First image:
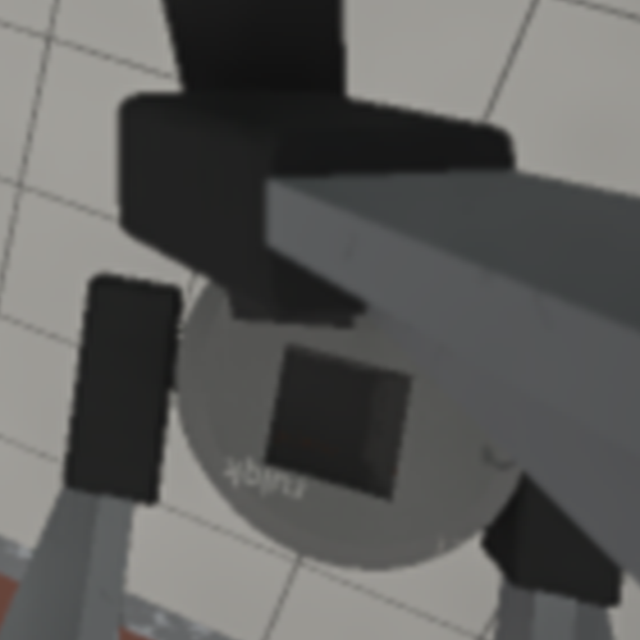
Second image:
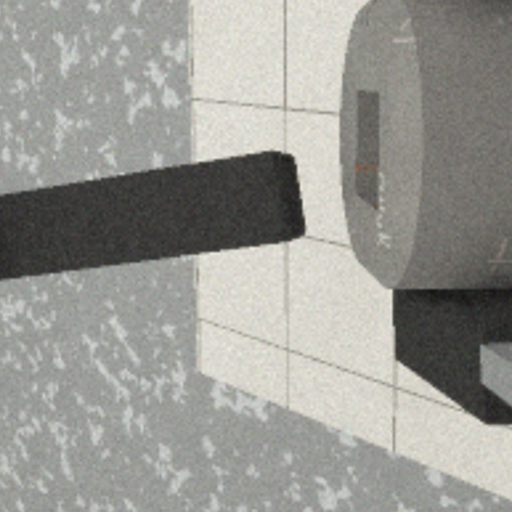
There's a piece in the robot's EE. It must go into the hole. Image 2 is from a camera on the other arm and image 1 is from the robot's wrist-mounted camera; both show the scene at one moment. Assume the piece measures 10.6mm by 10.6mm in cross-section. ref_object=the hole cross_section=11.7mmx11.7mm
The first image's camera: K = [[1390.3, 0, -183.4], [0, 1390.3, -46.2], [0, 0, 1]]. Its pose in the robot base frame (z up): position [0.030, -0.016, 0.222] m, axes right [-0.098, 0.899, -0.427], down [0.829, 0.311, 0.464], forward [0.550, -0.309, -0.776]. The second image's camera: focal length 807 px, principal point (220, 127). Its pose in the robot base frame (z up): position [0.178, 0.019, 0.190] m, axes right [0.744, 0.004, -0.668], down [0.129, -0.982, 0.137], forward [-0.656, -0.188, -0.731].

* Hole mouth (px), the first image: (337, 419)
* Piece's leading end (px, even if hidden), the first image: (293, 273)
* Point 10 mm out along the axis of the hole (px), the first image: (352, 422)
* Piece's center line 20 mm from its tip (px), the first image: (281, 179)
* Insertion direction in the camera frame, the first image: [0.22, 0.29, 0.93]
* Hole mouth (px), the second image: (366, 146)
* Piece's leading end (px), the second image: (293, 194)
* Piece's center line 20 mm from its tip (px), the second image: (139, 217)
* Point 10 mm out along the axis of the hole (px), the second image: (271, 146)
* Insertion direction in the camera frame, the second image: [1.00, 0.00, 0.02]
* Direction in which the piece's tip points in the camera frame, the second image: [0.95, -0.17, -0.27]
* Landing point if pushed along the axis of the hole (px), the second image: (346, 194)
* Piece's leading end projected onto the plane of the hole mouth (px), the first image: (287, 278)
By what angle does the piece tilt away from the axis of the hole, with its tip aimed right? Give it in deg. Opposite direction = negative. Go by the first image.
+6
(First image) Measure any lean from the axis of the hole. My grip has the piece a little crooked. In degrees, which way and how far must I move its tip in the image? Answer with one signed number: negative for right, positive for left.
6°
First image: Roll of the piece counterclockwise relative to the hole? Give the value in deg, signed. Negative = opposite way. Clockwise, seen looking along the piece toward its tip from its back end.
+9
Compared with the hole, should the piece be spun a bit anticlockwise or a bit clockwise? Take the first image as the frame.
clockwise
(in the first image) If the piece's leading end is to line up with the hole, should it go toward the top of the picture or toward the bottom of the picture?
Down
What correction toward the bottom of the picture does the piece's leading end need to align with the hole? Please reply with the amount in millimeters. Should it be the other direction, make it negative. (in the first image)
+13.2
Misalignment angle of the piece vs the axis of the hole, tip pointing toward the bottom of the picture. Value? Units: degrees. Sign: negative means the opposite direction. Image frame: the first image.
+18
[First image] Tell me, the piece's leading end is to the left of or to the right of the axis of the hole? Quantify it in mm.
3.3 mm left
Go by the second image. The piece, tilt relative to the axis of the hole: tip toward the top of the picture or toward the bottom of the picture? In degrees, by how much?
9° up
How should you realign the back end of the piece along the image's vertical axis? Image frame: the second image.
Tilt it up
